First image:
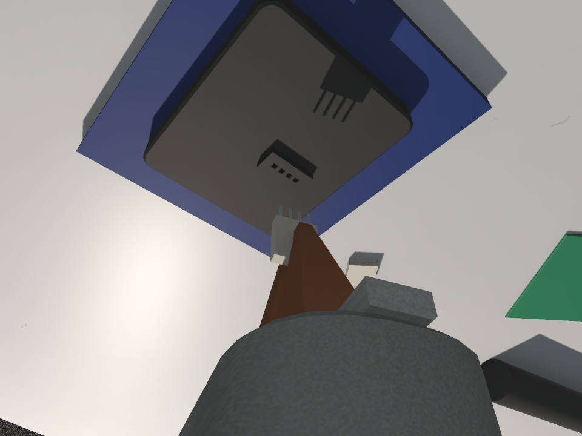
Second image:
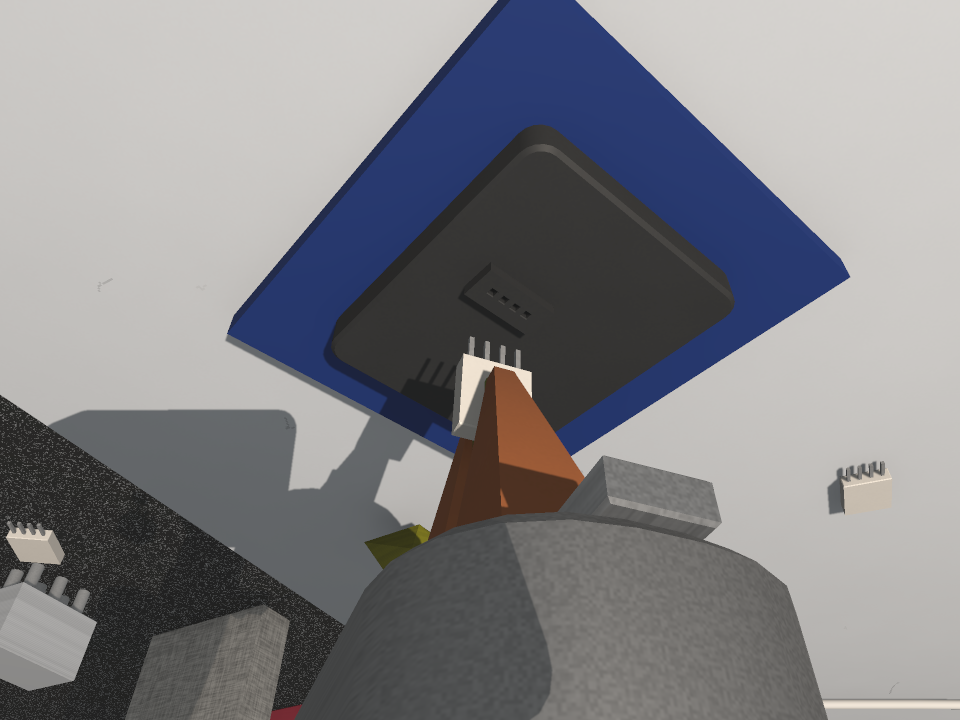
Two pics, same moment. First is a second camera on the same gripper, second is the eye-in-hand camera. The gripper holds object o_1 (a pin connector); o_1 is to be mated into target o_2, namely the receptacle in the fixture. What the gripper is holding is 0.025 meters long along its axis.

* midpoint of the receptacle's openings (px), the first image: (285, 173)
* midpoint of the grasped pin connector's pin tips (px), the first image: (294, 210)
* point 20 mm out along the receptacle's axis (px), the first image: (284, 210)
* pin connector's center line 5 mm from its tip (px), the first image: (294, 220)
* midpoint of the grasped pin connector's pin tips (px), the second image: (494, 345)
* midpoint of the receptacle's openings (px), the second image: (509, 304)
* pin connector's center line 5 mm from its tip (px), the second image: (494, 362)
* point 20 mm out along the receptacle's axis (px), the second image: (510, 365)
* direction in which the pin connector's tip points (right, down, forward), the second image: [0.03, -0.74, 0.67]
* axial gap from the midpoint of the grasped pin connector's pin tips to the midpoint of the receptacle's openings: 1.70 cm
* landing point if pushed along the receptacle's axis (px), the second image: (494, 293)
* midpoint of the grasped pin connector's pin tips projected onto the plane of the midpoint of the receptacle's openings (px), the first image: (294, 179)
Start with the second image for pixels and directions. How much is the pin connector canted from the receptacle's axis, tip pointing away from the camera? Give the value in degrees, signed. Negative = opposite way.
-2
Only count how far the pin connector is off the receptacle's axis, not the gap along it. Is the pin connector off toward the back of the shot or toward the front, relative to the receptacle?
Toward the front
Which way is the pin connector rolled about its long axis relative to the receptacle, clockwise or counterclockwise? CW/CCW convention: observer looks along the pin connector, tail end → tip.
counterclockwise
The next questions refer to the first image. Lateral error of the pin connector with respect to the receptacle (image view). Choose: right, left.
Right
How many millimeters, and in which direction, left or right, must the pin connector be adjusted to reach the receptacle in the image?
3.6 mm, left
